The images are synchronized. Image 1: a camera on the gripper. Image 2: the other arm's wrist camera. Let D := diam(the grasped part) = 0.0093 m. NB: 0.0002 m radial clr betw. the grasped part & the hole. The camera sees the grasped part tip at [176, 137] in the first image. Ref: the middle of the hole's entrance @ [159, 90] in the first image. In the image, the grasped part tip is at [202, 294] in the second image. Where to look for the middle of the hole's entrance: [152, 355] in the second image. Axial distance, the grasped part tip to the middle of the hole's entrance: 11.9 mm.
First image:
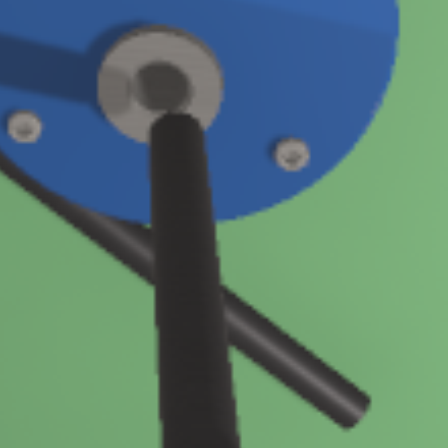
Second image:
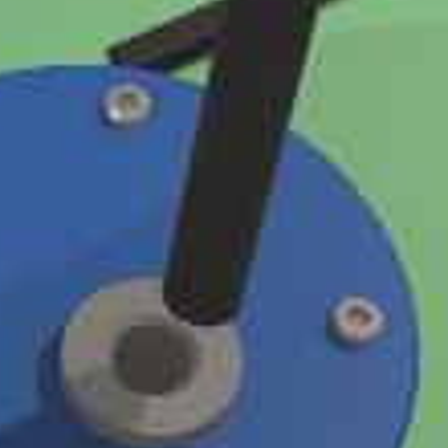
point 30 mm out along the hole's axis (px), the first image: [140, 176]
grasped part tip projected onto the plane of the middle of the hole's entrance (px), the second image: [191, 349]
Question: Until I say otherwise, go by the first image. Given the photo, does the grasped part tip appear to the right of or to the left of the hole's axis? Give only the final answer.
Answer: right
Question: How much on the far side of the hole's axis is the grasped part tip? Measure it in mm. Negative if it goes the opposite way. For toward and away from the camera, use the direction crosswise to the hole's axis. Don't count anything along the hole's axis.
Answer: 1.8
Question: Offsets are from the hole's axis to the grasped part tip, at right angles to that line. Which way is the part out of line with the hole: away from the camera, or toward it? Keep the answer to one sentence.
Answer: It is out of line away from the camera.
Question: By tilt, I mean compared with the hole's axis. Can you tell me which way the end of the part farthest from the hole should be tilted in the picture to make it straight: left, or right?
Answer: Left
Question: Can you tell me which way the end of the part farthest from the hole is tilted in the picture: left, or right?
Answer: Right
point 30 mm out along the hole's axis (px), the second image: [177, 209]
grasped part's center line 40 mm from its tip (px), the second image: [262, 42]
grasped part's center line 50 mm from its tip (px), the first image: [188, 294]
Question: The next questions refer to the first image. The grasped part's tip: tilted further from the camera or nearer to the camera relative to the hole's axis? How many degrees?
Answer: further, 4 degrees
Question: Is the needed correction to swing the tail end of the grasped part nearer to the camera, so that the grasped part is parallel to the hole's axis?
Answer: no
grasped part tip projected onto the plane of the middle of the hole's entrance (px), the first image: [182, 104]
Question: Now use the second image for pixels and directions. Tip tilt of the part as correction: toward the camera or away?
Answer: As correction, the tip should be tilted 7° away from the camera.
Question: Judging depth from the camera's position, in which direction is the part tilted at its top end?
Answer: Away from the camera's position
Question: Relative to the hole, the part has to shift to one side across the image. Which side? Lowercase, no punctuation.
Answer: left
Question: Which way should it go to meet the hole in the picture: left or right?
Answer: Left
